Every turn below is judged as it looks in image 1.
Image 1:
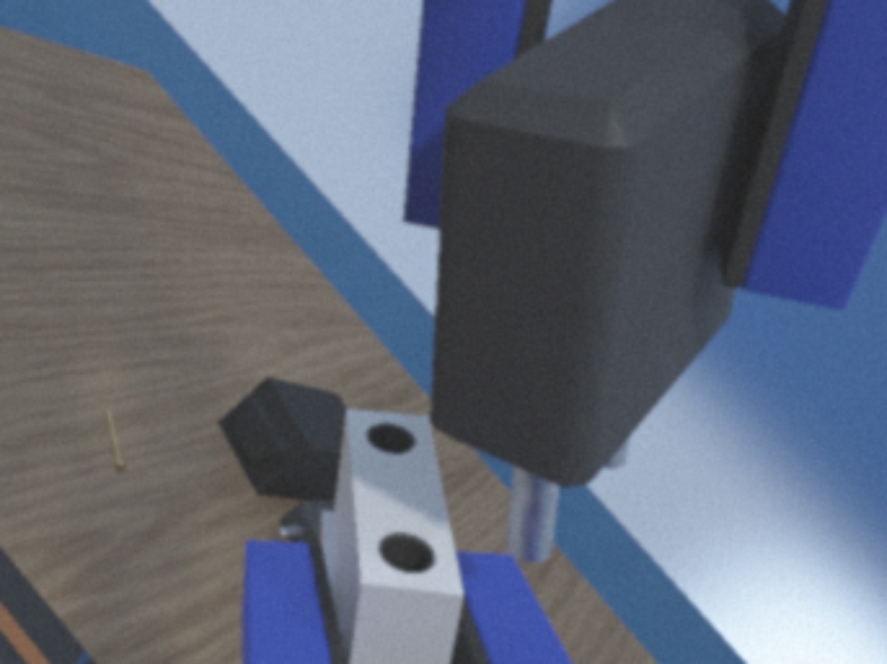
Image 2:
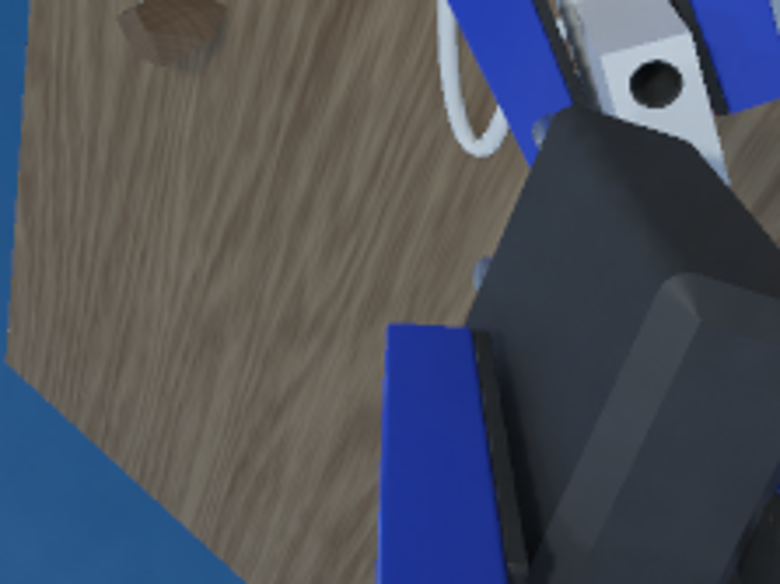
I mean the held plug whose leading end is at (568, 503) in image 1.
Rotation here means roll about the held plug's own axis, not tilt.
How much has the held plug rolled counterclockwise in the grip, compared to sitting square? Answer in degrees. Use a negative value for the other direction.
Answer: -18
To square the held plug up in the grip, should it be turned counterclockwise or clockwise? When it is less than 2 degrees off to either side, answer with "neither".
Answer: Counterclockwise
